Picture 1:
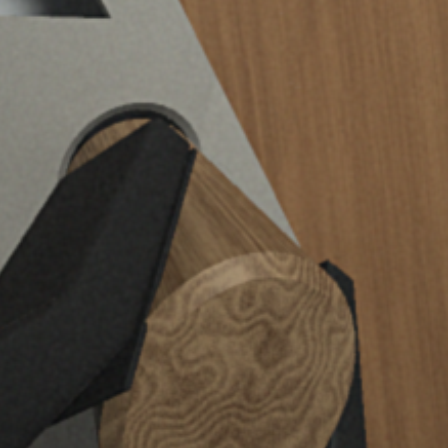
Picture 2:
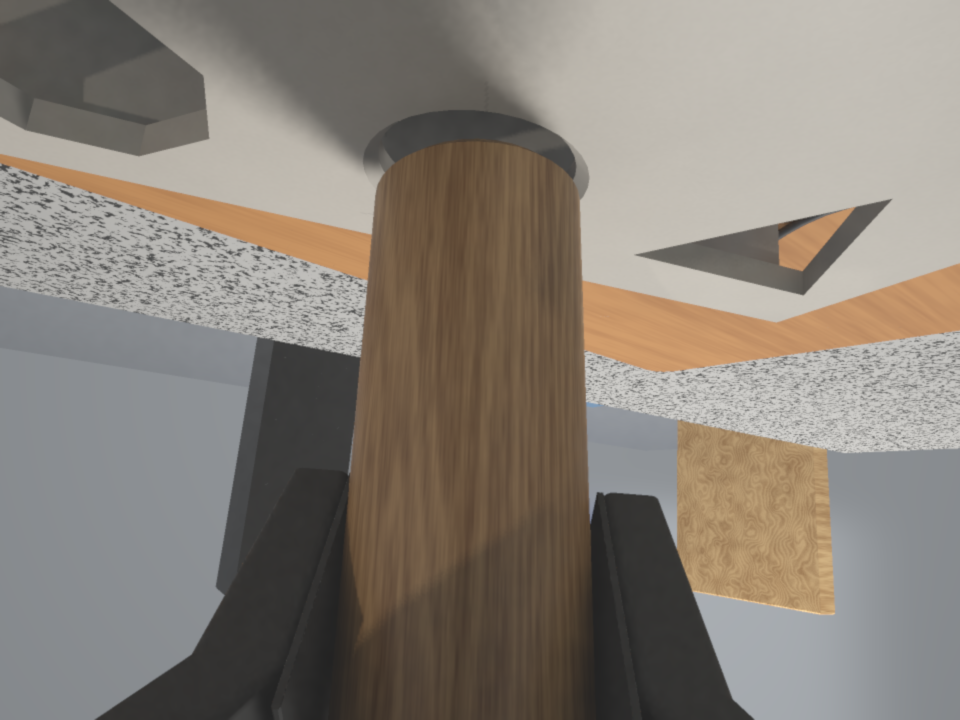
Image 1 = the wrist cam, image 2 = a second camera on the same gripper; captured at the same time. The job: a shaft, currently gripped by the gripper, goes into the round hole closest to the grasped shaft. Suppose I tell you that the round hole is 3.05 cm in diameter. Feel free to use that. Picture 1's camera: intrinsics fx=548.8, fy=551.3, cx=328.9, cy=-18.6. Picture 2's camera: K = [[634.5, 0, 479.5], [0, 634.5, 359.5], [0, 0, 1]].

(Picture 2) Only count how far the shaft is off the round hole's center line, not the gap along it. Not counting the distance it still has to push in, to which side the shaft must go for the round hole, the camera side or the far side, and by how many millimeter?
To the far side, 1.4 mm.
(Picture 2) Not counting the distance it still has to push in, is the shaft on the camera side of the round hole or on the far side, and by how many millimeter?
On the camera side, 1.4 mm.
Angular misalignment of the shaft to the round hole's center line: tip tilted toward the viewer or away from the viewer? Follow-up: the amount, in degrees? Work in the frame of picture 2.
away, 5.4°
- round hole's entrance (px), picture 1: x=135, y=174
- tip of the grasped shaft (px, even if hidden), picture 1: x=133, y=182
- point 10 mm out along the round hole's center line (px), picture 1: x=147, y=185
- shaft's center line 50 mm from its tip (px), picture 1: x=185, y=281
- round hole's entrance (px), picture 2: x=475, y=179
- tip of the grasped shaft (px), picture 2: x=477, y=195
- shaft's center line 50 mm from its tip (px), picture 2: x=467, y=540
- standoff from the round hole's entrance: 3.4 mm
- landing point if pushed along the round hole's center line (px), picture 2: x=479, y=175
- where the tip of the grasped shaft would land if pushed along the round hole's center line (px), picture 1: x=129, y=178
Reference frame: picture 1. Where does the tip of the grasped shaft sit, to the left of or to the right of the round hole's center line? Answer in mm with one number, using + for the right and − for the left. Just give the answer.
-1.3
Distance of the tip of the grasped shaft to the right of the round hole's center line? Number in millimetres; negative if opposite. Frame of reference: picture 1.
-1.3
